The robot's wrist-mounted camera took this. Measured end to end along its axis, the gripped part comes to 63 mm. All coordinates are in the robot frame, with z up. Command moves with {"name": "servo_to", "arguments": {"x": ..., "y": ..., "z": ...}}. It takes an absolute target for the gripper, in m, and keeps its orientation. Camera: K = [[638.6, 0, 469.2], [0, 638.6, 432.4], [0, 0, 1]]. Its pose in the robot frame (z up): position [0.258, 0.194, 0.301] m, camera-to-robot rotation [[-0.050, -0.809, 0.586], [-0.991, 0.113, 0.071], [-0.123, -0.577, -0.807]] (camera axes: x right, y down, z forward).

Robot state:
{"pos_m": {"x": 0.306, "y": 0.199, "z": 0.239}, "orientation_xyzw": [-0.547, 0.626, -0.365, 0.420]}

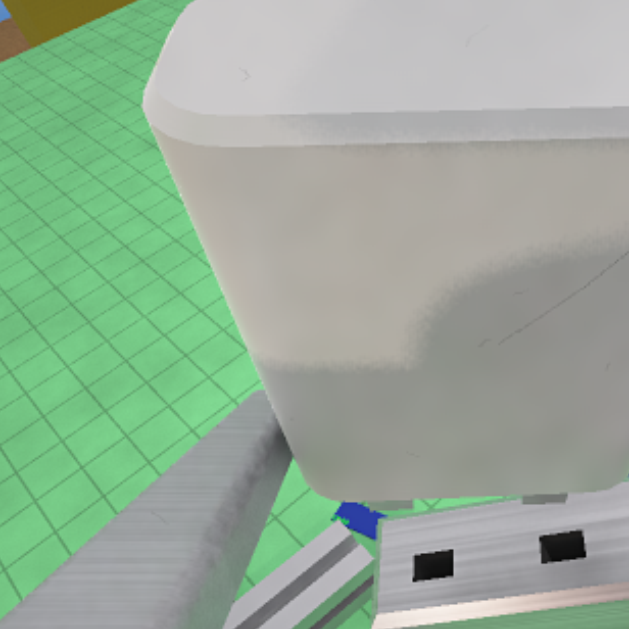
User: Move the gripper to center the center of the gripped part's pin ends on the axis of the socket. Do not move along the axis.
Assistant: {"name": "servo_to", "arguments": {"x": 0.303, "y": 0.199, "z": 0.239}}

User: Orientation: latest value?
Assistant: [-0.547, 0.626, -0.365, 0.420]

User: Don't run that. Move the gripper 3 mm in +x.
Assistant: {"name": "servo_to", "arguments": {"x": 0.309, "y": 0.199, "z": 0.239}}
